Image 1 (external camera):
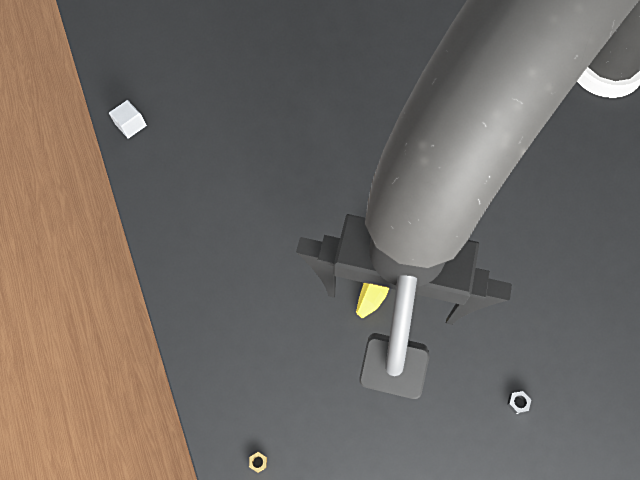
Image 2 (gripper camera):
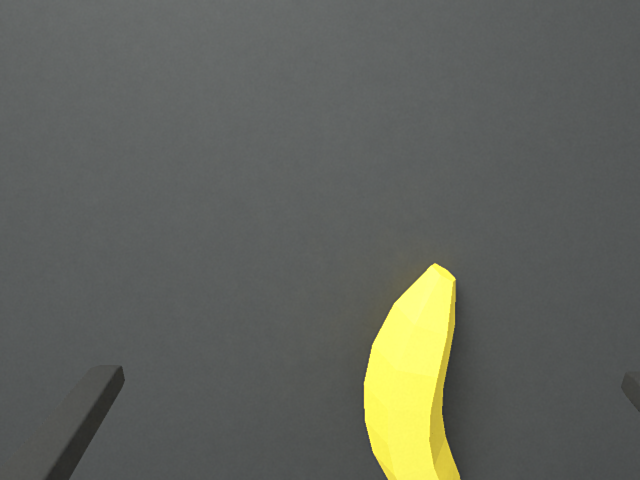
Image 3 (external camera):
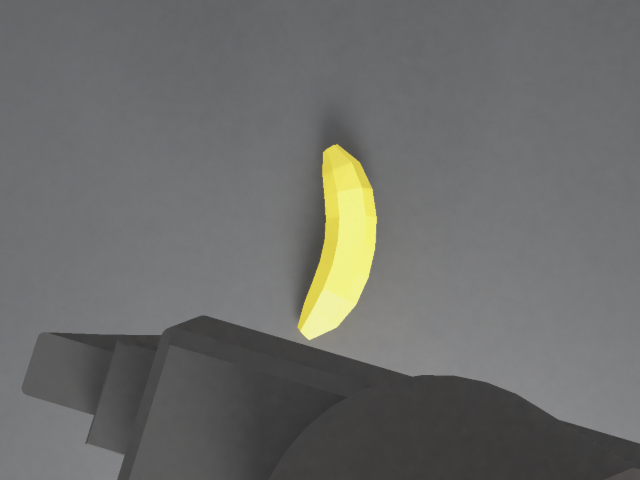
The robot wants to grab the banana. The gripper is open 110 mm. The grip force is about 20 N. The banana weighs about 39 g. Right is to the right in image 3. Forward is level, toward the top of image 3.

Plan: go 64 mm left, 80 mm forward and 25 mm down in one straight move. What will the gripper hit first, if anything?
Nothing
